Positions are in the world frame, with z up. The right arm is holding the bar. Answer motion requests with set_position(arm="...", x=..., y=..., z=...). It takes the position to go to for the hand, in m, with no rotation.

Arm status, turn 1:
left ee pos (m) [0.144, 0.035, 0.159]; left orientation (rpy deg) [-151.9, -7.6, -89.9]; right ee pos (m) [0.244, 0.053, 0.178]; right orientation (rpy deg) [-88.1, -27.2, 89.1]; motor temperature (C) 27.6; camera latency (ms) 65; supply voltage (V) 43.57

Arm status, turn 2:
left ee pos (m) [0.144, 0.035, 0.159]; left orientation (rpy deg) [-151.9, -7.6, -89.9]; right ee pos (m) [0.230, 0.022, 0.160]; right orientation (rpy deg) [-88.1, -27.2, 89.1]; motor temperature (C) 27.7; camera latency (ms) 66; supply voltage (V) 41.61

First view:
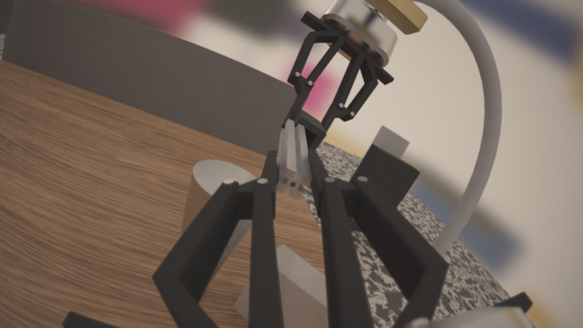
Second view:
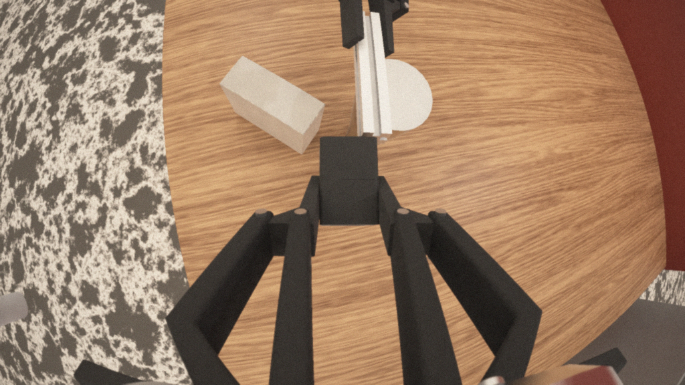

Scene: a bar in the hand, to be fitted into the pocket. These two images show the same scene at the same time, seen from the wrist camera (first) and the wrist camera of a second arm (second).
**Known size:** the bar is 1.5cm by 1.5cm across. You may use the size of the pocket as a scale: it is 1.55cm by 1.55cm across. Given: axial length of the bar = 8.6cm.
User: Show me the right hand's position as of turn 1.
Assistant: [0.244, 0.053, 0.178]
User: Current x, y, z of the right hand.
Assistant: [0.230, 0.022, 0.160]
